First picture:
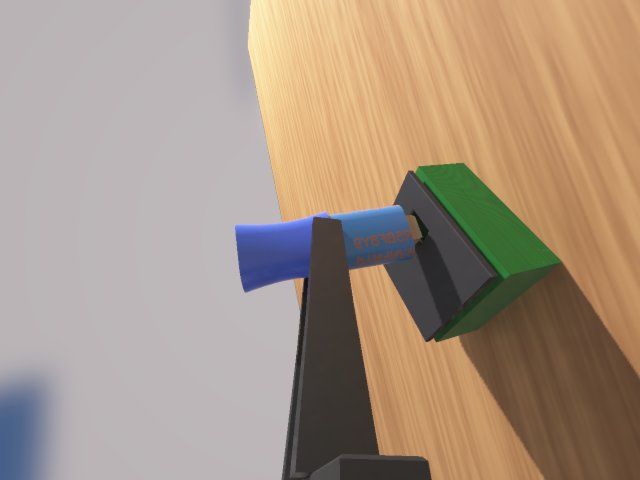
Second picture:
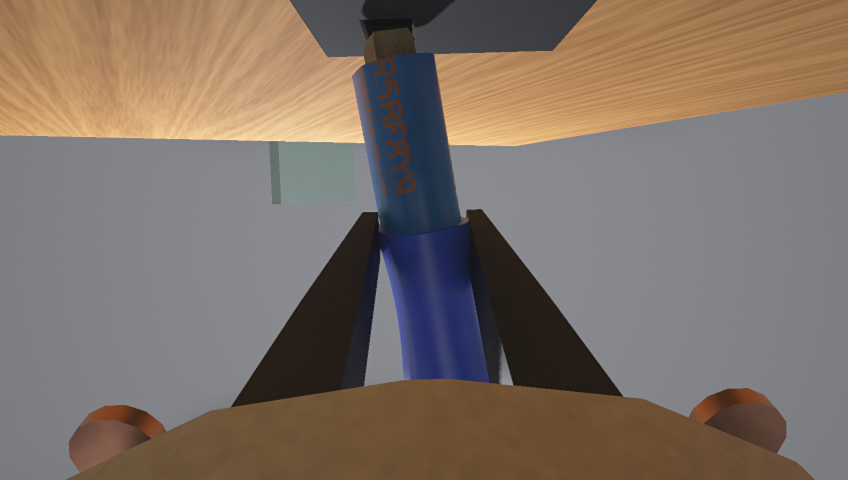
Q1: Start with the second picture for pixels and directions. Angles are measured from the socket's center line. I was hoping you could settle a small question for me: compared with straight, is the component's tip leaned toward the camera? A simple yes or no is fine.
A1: Yes
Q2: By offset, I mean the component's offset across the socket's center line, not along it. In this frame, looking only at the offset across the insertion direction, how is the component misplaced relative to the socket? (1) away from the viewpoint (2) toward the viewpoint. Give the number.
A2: 2
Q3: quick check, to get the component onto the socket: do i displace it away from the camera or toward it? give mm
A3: away from the camera, 1.6 mm
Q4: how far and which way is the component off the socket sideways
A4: 0.7 mm left
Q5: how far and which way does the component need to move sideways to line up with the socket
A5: 0.7 mm right
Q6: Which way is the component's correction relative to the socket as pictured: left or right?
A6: Right
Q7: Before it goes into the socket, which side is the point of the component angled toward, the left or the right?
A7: It's angled toward the left.
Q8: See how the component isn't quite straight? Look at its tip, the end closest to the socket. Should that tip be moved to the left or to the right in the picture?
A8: Right
